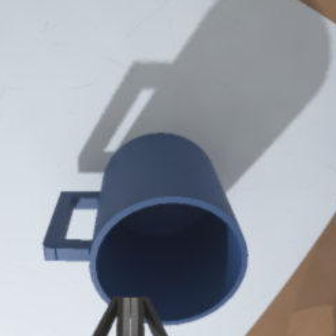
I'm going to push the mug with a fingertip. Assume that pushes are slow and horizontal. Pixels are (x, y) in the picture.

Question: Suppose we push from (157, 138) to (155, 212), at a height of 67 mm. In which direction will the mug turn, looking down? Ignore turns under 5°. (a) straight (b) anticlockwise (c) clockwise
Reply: a
